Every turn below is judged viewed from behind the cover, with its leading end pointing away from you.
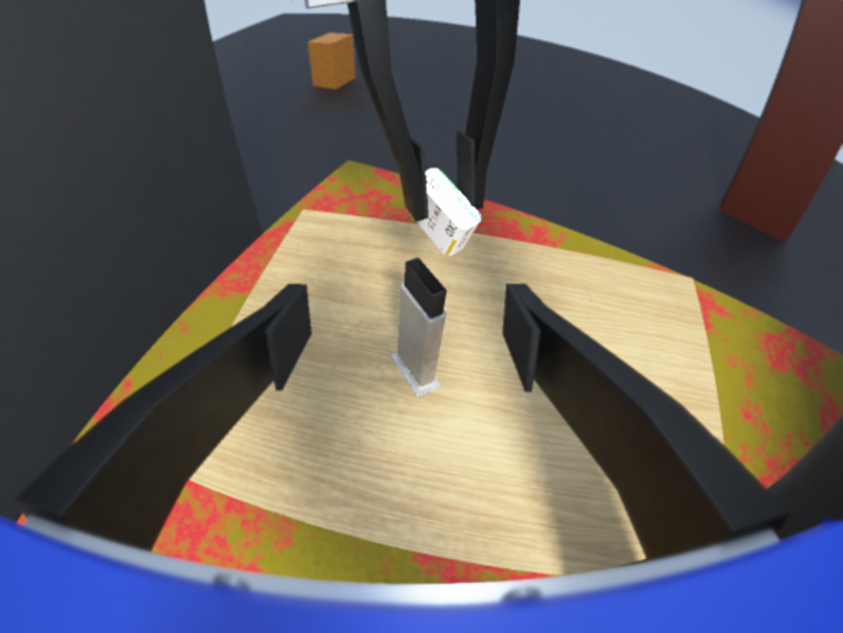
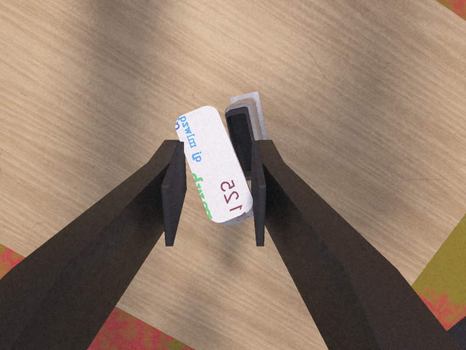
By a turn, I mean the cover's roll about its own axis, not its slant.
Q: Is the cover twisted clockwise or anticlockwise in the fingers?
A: anticlockwise
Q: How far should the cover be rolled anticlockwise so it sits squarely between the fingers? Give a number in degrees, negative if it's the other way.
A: -21
